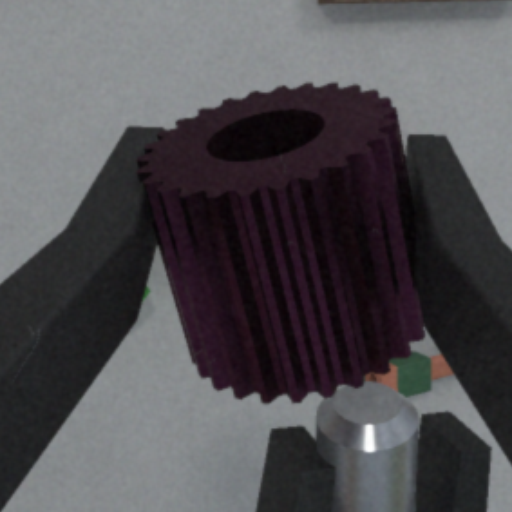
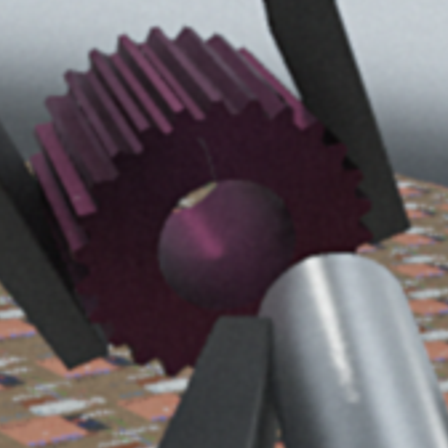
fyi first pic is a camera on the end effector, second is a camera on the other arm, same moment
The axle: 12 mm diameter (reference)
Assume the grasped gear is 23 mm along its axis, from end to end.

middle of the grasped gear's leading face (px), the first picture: (310, 324)
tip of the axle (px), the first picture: (367, 402)
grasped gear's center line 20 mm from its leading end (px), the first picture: (271, 161)
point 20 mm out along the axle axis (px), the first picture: (370, 251)
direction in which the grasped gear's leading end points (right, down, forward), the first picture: [0.21, 0.90, 0.38]
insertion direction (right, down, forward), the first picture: [0.01, 0.92, 0.40]
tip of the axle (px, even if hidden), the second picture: (329, 307)
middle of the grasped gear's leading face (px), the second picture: (228, 246)
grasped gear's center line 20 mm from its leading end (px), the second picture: (173, 166)
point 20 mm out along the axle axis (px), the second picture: (296, 195)
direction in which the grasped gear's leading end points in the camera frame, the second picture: [0.35, 0.41, -0.84]
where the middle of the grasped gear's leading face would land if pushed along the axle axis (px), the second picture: (242, 318)
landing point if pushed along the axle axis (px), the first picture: (310, 415)
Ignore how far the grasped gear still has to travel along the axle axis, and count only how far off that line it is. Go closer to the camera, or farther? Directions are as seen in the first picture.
Farther.
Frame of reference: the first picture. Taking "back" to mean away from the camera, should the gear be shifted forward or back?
back
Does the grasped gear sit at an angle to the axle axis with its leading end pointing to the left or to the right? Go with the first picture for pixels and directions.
right
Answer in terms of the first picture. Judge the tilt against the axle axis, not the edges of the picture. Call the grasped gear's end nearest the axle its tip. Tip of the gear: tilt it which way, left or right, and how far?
11° to the left
